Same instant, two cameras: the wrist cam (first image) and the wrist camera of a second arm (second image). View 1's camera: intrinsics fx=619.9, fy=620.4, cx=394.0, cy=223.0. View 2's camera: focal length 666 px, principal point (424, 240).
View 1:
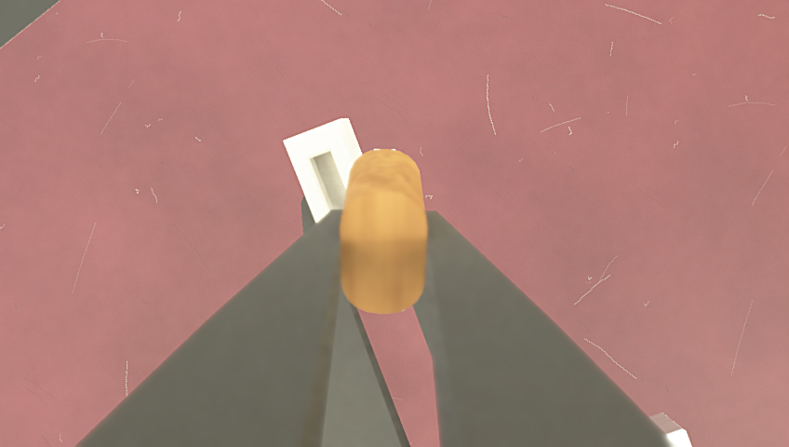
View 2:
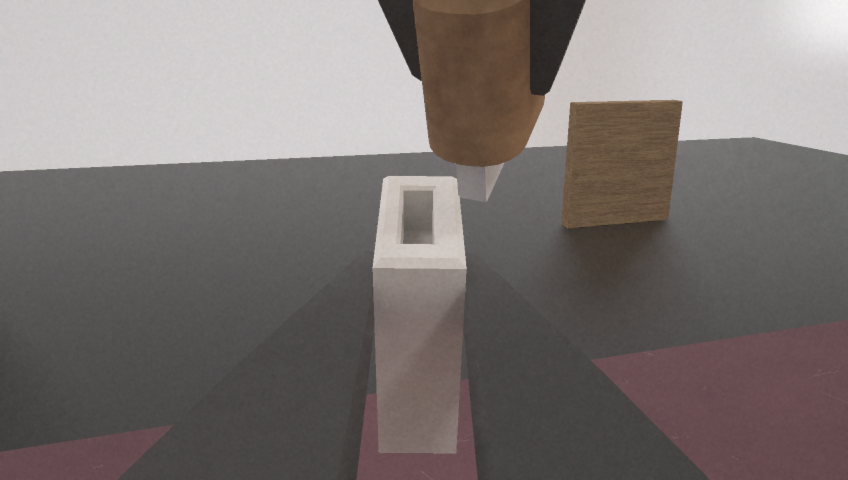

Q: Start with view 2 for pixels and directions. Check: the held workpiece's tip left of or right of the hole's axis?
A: right

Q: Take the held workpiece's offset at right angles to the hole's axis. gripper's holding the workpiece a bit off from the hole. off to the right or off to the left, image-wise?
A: to the right

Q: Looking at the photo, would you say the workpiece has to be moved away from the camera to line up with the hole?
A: Yes

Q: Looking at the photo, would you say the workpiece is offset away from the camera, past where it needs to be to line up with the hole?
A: No

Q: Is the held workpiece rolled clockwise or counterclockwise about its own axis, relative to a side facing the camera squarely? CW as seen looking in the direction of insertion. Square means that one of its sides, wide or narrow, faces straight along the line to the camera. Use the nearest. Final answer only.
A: clockwise

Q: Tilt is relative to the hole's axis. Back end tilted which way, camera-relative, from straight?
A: Toward the camera.

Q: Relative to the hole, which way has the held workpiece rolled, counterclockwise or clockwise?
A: clockwise

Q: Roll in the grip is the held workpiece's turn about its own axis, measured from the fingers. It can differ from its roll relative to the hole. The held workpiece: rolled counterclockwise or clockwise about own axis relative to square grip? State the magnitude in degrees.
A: 0°

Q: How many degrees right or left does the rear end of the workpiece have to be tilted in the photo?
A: 6° right.

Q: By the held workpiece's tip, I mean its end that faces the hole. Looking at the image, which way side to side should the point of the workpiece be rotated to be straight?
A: Left
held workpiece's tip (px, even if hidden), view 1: (384, 187)
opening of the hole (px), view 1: (334, 192)
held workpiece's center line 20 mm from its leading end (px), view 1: (383, 220)
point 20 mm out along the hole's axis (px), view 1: (329, 203)
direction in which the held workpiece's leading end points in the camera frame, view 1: [-0.01, -0.42, 0.91]
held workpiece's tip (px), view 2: (489, 165)
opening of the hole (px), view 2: (417, 212)
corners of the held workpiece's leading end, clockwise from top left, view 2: (492, 132), (516, 135), (486, 202), (460, 197)
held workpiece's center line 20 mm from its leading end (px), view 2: (486, 70)
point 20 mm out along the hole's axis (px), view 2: (418, 116)
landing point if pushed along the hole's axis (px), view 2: (486, 218)
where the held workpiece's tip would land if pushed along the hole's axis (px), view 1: (383, 183)

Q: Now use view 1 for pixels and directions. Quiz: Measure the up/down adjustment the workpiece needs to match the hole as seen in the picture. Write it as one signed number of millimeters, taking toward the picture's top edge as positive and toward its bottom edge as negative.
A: -2.7 mm

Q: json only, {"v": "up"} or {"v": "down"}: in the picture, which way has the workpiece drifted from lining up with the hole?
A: {"v": "up"}

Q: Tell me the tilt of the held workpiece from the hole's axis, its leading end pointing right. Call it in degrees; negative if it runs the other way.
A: 1
